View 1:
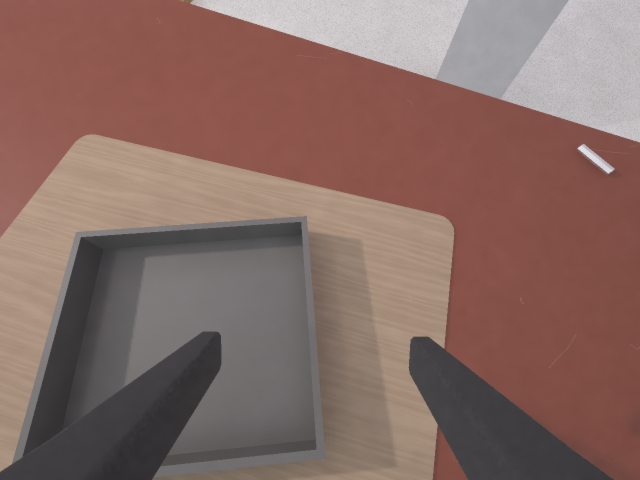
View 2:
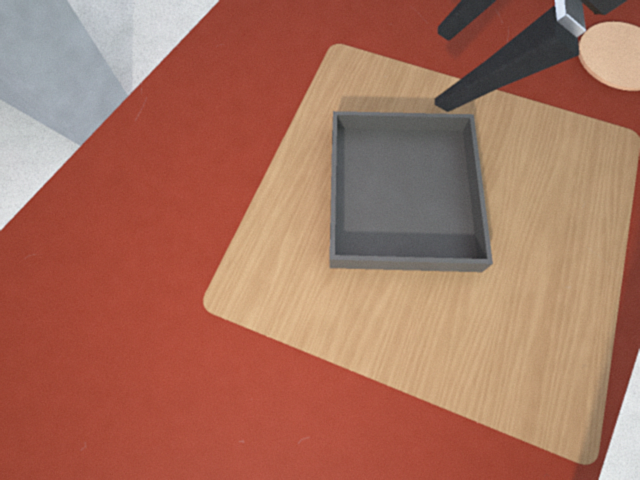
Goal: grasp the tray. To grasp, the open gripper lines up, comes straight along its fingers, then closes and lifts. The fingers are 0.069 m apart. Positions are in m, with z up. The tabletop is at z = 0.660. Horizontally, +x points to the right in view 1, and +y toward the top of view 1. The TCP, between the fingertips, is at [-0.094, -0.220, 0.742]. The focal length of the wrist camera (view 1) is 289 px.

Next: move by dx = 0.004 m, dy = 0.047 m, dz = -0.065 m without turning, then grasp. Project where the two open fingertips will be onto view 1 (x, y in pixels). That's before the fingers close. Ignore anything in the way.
[268, 275] and [376, 278]

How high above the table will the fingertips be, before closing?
0.017 m

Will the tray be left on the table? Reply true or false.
false
